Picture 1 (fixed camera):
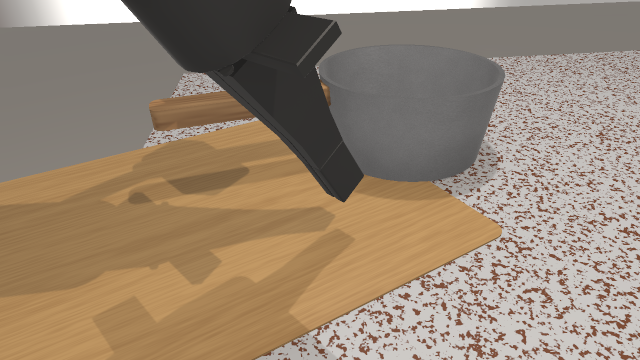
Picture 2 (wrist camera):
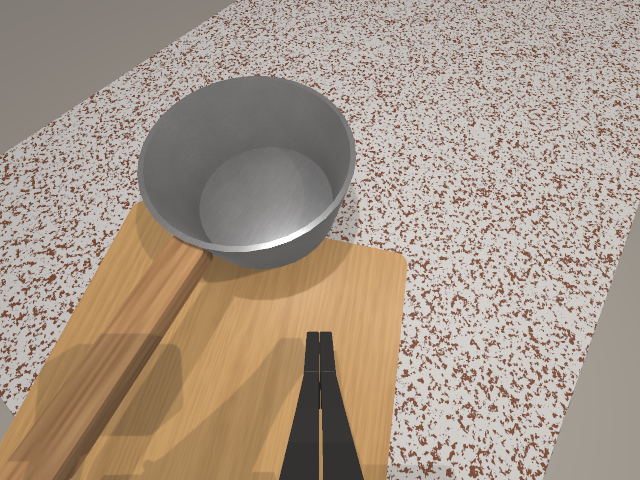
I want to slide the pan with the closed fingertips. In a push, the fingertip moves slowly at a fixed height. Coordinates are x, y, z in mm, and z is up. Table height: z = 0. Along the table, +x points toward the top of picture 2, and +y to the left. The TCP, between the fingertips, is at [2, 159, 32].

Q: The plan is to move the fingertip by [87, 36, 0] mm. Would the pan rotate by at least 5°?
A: No.

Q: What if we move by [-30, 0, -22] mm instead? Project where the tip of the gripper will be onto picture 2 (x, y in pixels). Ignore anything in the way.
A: [319, 397]

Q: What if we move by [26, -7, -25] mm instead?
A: [328, 307]

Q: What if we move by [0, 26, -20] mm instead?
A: [280, 346]

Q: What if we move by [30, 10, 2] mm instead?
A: [303, 296]

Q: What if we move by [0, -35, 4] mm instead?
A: [379, 346]

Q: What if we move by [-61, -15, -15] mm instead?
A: [346, 464]

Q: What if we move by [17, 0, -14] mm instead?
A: [319, 319]
